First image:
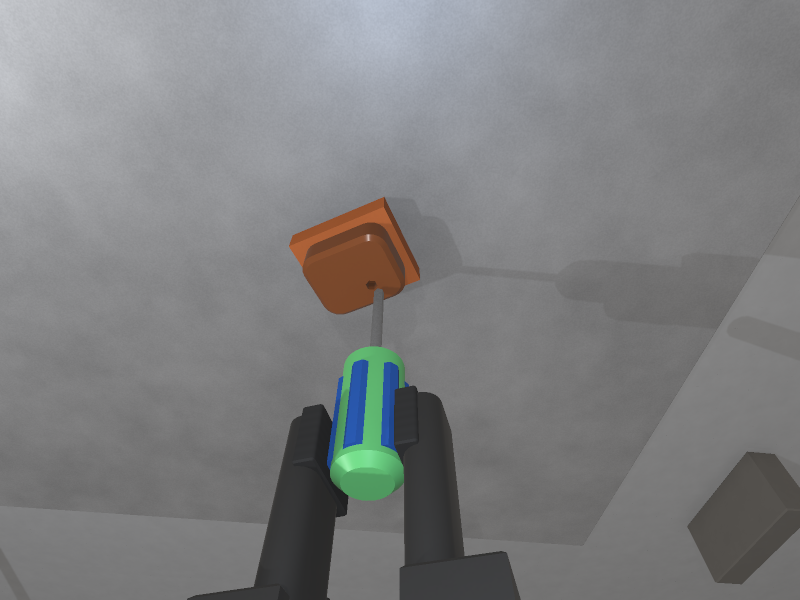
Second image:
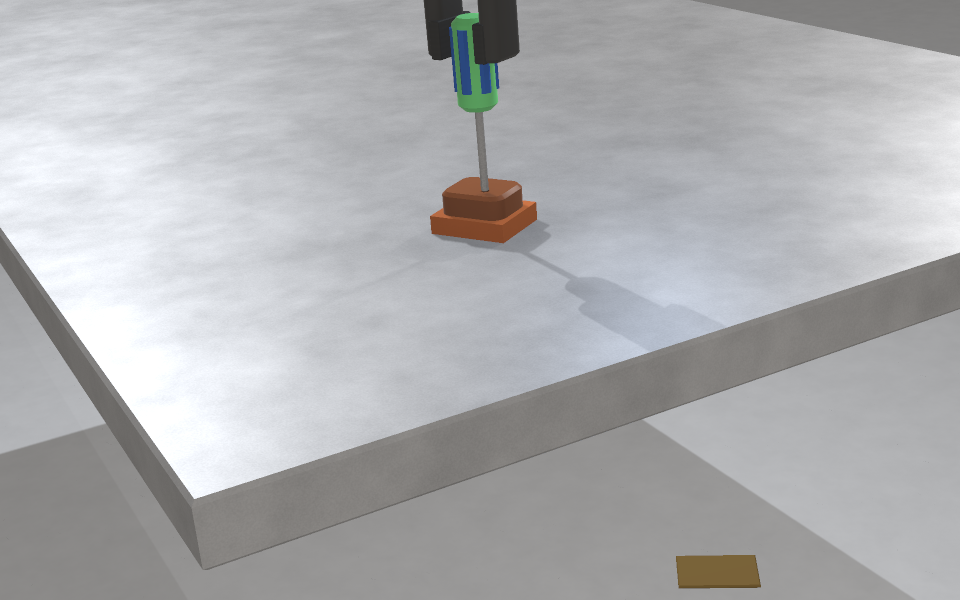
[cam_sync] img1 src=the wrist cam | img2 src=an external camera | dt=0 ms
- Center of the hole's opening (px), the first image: (371, 285)
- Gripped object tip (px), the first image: (379, 292)
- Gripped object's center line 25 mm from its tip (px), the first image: (376, 330)
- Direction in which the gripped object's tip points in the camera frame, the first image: [0.00, -0.57, 0.82]
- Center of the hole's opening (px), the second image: (485, 190)
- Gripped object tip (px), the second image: (485, 190)
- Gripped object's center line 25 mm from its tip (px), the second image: (481, 143)
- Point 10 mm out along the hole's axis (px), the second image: (483, 172)
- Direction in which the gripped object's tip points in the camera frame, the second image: [0.08, 0.92, 0.39]
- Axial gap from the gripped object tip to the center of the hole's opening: 1.6 mm
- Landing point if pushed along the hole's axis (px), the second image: (485, 193)
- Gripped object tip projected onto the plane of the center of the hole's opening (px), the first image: (379, 289)
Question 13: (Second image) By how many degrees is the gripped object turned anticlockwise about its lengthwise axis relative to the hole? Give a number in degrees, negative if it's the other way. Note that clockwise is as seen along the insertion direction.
-8
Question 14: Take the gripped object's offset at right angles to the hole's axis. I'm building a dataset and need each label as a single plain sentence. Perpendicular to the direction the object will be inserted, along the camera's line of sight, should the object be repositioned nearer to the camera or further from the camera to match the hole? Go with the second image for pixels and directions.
It should be repositioned further from the camera.
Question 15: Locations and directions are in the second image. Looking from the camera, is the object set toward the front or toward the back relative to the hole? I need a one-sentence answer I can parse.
It is set toward the front.
